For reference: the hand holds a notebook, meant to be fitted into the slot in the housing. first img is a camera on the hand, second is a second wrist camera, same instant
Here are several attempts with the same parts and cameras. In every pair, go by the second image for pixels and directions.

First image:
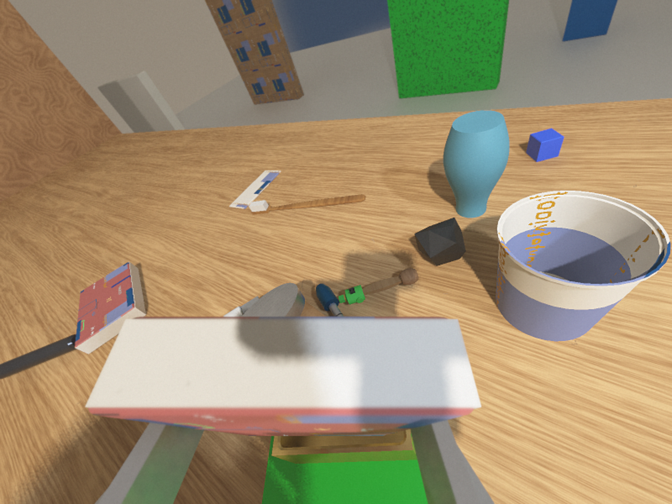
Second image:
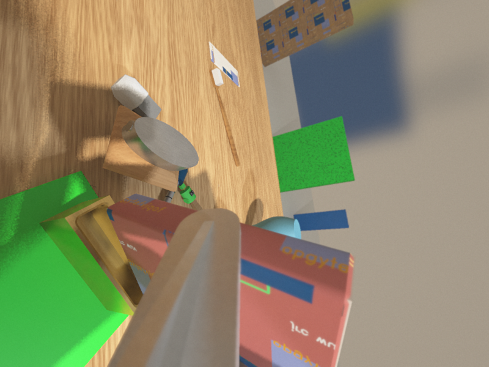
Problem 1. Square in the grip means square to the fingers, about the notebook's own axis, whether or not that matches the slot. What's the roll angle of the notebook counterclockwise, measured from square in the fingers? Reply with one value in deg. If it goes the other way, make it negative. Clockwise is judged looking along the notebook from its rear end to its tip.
0

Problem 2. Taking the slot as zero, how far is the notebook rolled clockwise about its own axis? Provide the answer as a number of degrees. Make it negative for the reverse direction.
+1
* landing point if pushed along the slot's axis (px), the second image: (119, 250)

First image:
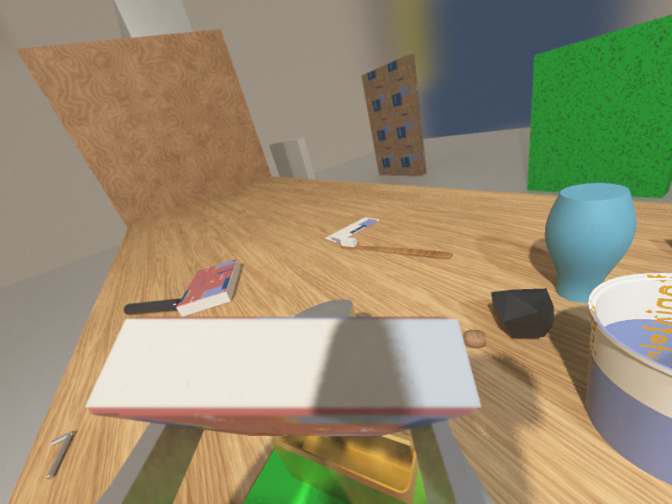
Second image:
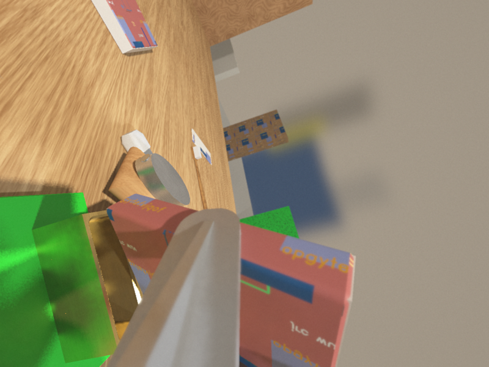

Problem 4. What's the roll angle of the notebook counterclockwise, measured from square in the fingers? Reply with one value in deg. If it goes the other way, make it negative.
0

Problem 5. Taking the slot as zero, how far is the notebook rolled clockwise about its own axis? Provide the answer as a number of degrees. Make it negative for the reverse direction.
-22
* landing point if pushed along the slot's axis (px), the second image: (114, 256)
